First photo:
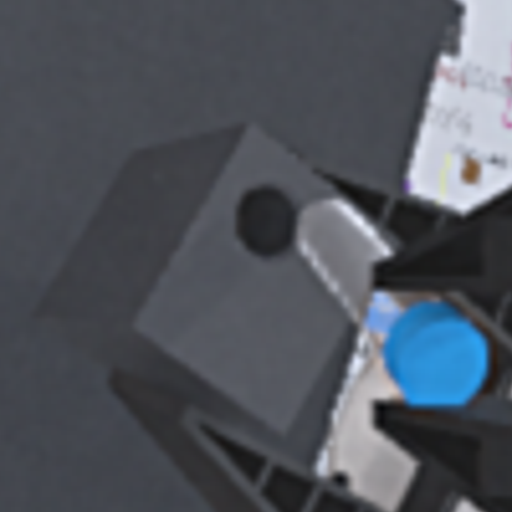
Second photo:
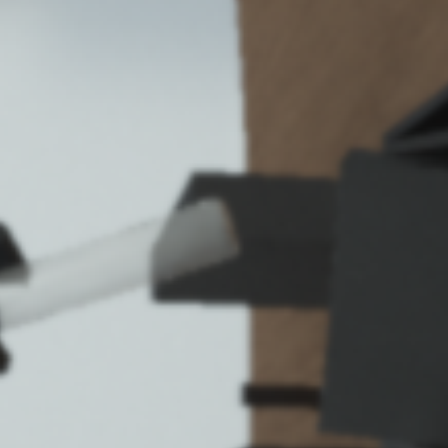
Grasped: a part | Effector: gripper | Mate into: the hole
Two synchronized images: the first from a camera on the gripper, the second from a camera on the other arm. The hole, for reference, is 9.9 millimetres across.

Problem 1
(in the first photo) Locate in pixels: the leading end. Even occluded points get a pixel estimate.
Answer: (325, 228)
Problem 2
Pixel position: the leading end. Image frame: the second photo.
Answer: (229, 225)
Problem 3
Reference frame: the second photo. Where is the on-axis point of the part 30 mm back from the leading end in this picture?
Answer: (32, 291)
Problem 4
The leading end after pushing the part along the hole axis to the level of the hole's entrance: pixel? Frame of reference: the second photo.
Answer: (341, 234)
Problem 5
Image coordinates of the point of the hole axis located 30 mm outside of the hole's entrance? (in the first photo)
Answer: (377, 212)
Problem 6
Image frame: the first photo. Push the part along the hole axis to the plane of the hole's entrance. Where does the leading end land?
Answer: (272, 232)
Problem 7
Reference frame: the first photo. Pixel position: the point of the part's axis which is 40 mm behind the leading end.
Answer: (433, 355)
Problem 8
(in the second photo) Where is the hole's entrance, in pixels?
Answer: (342, 226)
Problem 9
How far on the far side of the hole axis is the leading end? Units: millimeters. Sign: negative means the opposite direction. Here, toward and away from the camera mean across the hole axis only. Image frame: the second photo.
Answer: -1.1
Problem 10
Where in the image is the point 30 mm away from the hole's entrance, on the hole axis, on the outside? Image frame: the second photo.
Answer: (130, 209)
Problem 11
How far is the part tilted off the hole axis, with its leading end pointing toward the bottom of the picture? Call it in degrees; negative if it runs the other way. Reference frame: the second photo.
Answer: -23
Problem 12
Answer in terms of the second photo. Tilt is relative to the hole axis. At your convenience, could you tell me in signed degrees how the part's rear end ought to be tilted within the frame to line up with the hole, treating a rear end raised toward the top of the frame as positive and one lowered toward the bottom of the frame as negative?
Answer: +23°
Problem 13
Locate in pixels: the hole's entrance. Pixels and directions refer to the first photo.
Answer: (268, 221)
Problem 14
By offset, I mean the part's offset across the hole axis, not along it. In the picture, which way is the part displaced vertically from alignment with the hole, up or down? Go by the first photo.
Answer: Down
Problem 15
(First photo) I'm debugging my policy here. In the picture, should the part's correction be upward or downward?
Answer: Upward
